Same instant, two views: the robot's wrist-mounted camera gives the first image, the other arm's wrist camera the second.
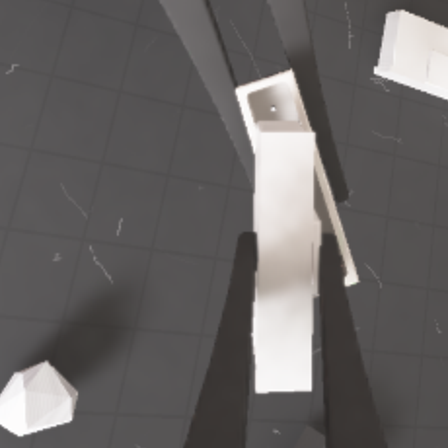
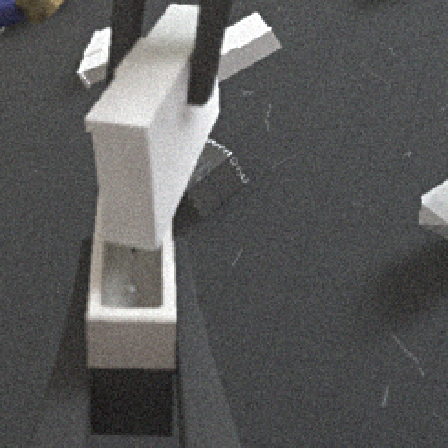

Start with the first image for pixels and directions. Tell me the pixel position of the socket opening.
(295, 183)

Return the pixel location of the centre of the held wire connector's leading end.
(275, 224)

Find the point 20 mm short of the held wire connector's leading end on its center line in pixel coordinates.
(285, 256)

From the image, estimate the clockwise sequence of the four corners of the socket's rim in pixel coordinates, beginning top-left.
(244, 93), (287, 79), (349, 276), (305, 292)

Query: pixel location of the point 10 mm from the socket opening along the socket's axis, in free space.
(296, 192)

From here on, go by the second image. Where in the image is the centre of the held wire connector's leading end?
(169, 167)

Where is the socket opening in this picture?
(134, 206)

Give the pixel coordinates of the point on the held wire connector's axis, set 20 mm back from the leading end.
(161, 62)

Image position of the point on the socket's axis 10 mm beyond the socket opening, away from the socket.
(134, 156)

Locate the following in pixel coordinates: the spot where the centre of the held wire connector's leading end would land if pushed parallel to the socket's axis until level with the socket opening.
(168, 184)

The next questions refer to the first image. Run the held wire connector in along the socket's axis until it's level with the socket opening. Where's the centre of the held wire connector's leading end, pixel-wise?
(276, 220)

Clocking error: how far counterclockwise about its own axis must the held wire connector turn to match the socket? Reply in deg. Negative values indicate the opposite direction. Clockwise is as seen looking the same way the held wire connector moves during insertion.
19

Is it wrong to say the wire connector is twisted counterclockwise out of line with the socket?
Yes

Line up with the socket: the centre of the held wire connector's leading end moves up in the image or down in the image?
Up

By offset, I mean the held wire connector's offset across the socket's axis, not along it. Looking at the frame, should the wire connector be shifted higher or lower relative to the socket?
Higher

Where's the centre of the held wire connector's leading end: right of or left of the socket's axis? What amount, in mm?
Left, 3.9 mm

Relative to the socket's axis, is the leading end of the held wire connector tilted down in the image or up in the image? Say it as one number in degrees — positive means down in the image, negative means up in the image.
-2

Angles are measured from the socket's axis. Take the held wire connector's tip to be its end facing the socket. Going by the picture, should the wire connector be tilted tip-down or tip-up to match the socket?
tip-down

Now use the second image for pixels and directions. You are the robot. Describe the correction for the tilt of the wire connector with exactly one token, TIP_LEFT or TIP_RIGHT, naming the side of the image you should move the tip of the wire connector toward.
TIP_LEFT

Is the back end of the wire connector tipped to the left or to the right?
left
